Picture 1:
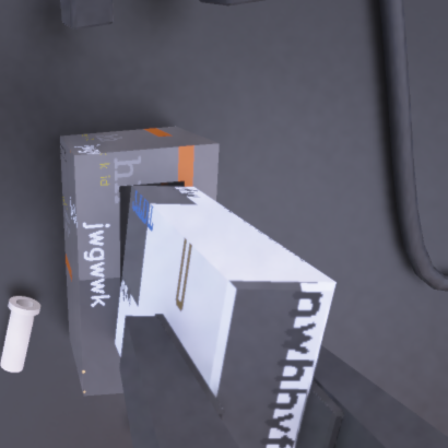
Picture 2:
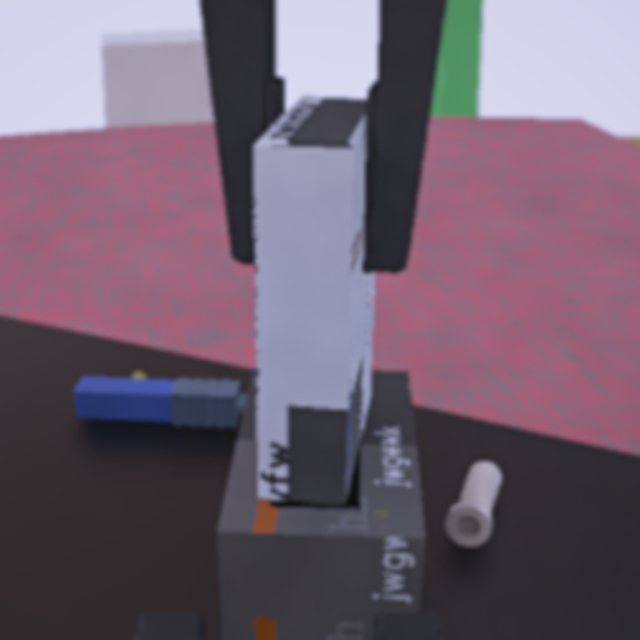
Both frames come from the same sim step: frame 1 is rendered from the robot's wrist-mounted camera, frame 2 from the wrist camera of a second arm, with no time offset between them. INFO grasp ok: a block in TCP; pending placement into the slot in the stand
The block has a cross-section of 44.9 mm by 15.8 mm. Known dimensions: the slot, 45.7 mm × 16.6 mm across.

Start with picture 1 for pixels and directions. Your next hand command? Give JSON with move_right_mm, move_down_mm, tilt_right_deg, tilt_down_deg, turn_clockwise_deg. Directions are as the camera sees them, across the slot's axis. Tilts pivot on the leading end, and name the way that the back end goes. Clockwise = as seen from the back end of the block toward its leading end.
{"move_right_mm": -0.1, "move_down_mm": -0.1, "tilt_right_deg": 0, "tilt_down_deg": 0, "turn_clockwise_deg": -6}
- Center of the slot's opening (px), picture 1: [151, 267]
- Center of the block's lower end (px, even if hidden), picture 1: [151, 267]
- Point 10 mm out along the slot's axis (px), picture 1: [161, 281]
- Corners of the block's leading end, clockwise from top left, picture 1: [134, 188], [188, 189], [167, 339], [118, 338]
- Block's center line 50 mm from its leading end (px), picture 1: [220, 364]
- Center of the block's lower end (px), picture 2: [319, 447]
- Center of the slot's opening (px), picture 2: [319, 448]
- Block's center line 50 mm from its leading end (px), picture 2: [322, 201]
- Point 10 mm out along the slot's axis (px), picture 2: [320, 402]
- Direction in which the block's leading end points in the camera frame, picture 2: [0.00, 0.89, 0.46]
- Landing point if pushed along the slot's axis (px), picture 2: [319, 447]
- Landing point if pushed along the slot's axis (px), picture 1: [151, 267]
